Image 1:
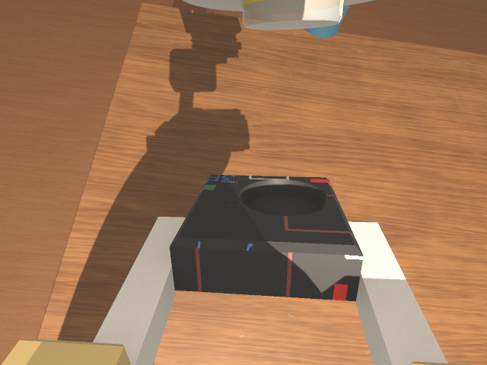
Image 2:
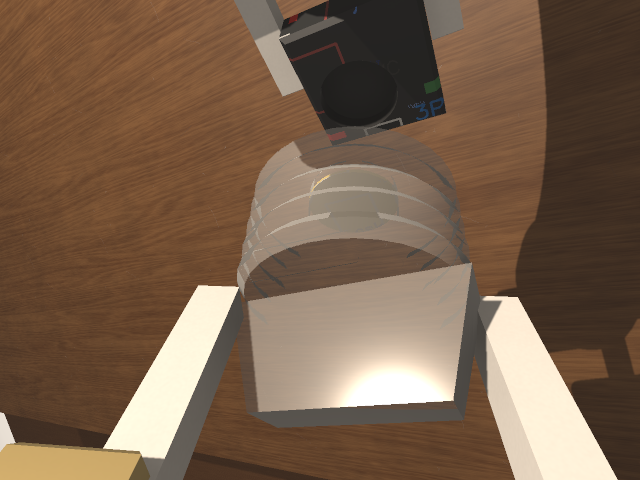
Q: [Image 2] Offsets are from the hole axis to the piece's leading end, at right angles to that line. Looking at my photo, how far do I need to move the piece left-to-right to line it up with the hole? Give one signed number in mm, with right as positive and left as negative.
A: +1 mm
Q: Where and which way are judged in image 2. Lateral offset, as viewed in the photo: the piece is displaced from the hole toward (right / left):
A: Left
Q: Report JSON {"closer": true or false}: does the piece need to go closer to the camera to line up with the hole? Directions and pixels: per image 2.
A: {"closer": false}
